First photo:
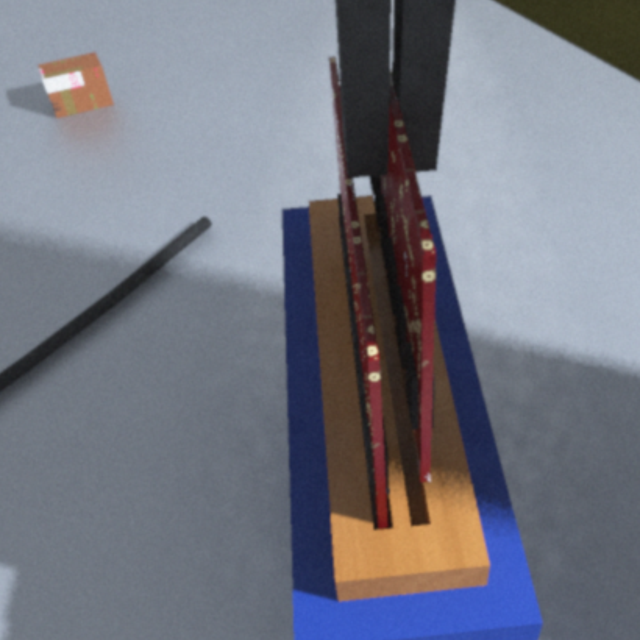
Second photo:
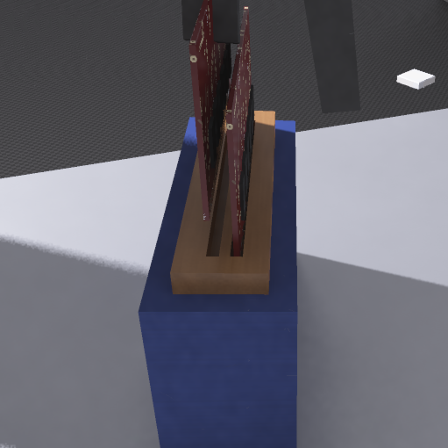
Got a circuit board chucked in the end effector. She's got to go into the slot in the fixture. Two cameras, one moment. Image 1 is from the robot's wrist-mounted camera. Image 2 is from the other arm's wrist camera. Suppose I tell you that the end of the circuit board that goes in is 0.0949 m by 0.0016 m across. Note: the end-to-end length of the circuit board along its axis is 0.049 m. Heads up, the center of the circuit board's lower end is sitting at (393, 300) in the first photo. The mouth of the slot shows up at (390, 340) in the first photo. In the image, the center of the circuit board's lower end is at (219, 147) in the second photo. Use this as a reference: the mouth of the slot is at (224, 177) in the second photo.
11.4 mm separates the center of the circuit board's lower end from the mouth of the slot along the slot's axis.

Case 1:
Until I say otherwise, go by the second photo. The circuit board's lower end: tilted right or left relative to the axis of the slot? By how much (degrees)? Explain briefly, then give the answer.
Lower end at (219, 147)
30 mm back along its center line: (213, 56)
If it were straight, that would be at (213, 56)
The difference has a component of 0.0 px right
At about 3.35 px/mm, that's 0.0 / 3.35 = 0.0 mm
Its back end leans asin(0.0 / 30) = 0° that way
Answer: 0°

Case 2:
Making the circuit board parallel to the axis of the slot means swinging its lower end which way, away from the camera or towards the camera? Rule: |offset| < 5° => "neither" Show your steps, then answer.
Lower end at (219, 147)
30 mm back along its center line: (213, 56)
If it were straight, that would be at (213, 56)
The difference has a component of 0.0 px towards the camera
At about 1.13 px/mm, that's 0.0 / 1.13 = 0.0 mm
Its back end leans asin(0.0 / 30) = 0° that way
Answer: neither

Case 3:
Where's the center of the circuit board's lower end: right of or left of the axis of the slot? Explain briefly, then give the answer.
Lower end at (219, 147), slot at (224, 177)
Gap along the axis ≈ 11.4 mm
Pushed straight in, it lands at (221, 177)
Its miss has a component of 2.8 px left
Scale that way ≈ 3.0 px/mm
Offset = 2.8 / 3.0 = 0.9 mm
Answer: left

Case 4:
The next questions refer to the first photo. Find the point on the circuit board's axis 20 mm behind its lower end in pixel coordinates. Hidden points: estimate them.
(391, 222)

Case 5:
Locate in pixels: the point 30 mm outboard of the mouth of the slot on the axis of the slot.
(387, 230)

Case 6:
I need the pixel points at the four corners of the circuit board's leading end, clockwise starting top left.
(370, 182), (376, 182), (428, 470), (418, 471)

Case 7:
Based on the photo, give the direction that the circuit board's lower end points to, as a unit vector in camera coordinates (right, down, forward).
[0.04, 0.66, 0.75]

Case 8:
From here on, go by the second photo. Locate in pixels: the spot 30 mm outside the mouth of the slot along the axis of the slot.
(219, 92)

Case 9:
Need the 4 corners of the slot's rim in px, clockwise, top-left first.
(228, 119), (237, 120), (219, 255), (206, 255)

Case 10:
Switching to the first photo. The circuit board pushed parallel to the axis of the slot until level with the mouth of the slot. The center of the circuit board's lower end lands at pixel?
(394, 338)
